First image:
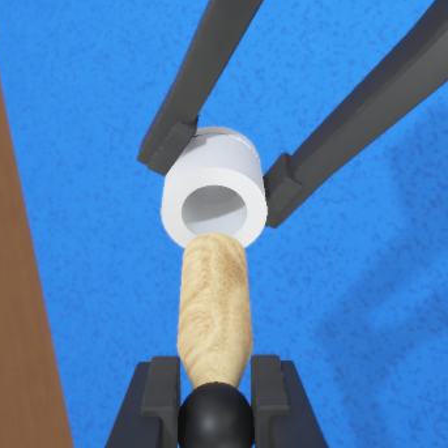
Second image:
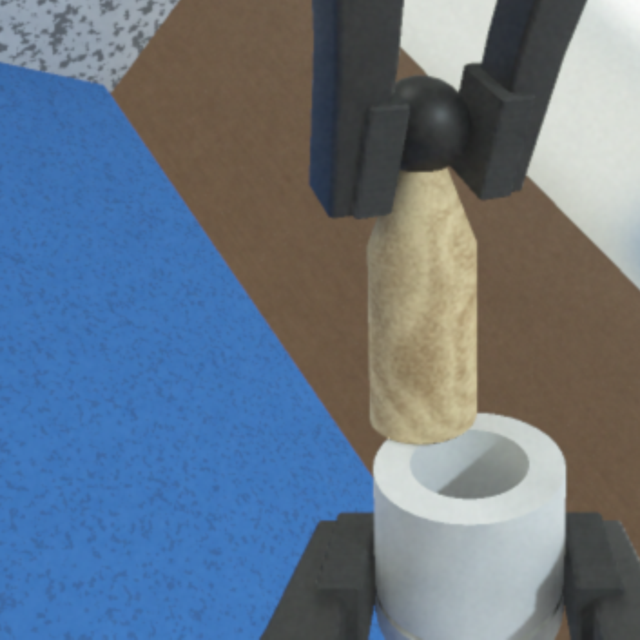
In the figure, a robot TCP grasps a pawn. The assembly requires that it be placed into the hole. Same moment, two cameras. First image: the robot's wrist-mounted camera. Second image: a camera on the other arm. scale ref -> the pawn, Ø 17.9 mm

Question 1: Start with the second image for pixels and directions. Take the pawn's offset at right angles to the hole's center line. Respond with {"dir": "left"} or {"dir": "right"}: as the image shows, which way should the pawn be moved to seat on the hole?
{"dir": "right"}
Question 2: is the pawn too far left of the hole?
yes
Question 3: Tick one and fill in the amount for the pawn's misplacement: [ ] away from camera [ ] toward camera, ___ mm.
Away from camera, 13 mm
